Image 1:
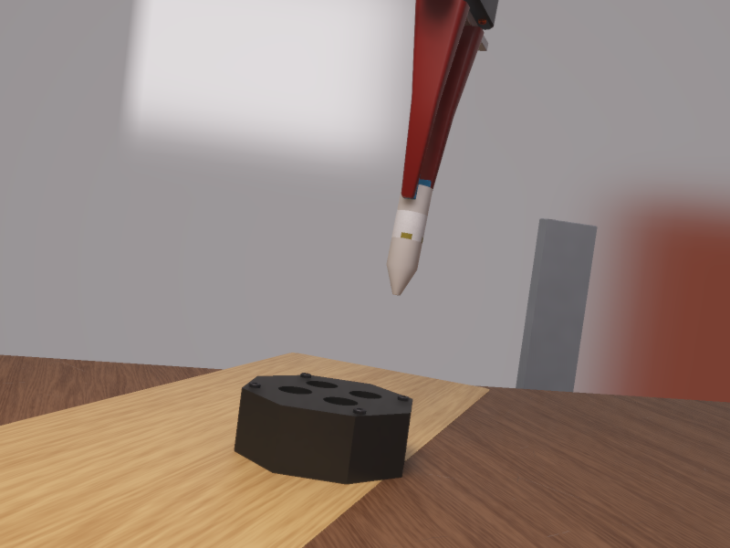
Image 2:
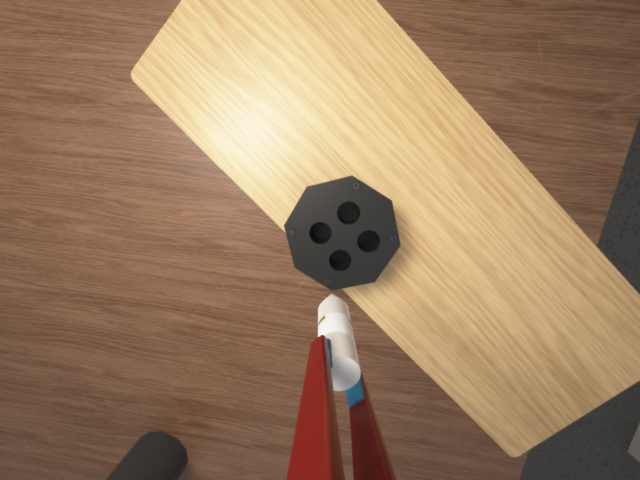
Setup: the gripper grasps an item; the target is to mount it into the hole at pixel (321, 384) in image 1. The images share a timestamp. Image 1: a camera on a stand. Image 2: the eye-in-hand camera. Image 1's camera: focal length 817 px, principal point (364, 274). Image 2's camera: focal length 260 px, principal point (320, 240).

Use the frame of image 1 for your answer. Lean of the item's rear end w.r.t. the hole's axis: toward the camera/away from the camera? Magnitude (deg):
away, 7 degrees

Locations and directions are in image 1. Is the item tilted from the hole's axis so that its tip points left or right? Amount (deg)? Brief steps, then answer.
Tip at (396, 294)
50 mm back along its center line: (412, 211)
If it were straight, that would be at (407, 209)
The difference has a component of 5.7 px right
At about 1.72 px/mm, that's 5.7 / 1.72 = 3.3 mm
Its rear end leans asin(3.3 / 50) = 4° that way, so its tip points left
=> left, 4 degrees

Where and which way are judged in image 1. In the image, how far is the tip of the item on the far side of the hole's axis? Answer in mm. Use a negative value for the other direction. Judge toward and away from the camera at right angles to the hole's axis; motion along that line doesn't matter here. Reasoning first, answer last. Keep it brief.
Image 1: tip at (396, 294), hole at (321, 384)
Image 2: tip at (332, 297), hole at (368, 241)
Let g be the gap along the axis, d the offset away from image 1's camera, and s the offset to the right in image 1
s ≈ 36.8 mm
In image 1 it looks 56.5 mm out along the axis: 0.98 g + 0.19 d - 0.01 s = 56.5
In image 2 it looks 21.4 mm out along the axis: 0.21 g + 0.82 d + 0.54 s = 21.4
Solving: g = 60.7 mm, d = -13.7 mm
=> -13.7
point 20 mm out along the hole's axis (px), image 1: (326, 351)
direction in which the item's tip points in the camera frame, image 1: [-0.19, 0.98, -0.07]
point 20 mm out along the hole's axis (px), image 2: (371, 246)
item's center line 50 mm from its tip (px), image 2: (336, 349)
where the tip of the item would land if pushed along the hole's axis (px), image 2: (334, 270)
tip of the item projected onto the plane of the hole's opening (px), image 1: (382, 397)

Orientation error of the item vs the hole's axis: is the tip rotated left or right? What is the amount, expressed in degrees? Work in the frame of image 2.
left, 5 degrees

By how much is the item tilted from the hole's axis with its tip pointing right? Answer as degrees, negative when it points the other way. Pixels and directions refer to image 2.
-5
